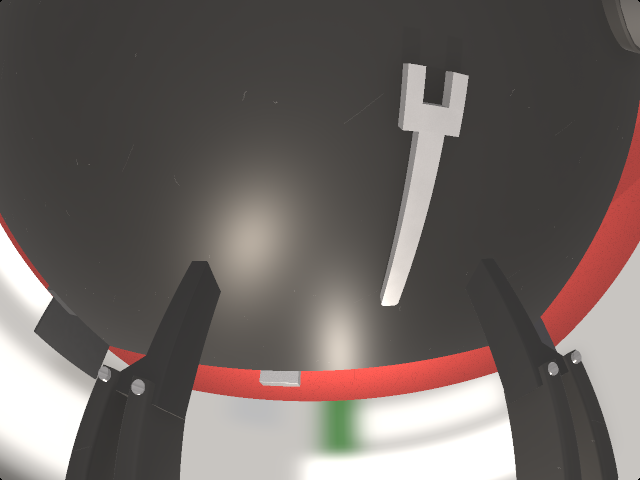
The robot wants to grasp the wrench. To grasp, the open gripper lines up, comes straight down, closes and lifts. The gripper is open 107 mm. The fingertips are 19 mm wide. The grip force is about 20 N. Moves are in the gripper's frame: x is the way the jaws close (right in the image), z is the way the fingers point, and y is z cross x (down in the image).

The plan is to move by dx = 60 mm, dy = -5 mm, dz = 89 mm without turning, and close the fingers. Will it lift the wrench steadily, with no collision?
Yes.
